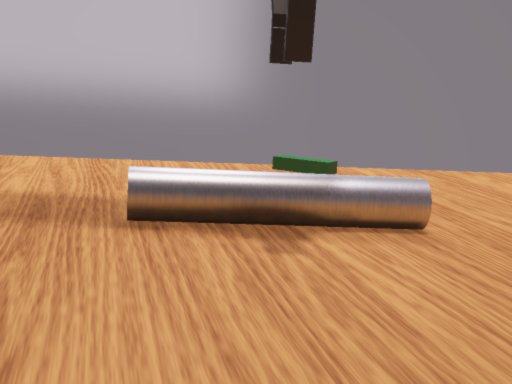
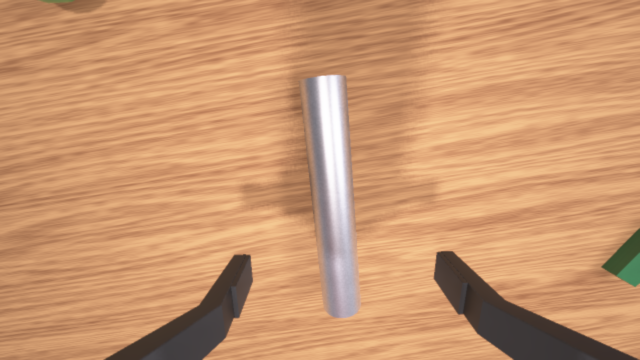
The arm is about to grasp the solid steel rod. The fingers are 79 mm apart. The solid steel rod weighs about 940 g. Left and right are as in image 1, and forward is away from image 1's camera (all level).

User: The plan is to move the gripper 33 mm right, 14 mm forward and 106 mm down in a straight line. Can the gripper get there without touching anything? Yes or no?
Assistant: No
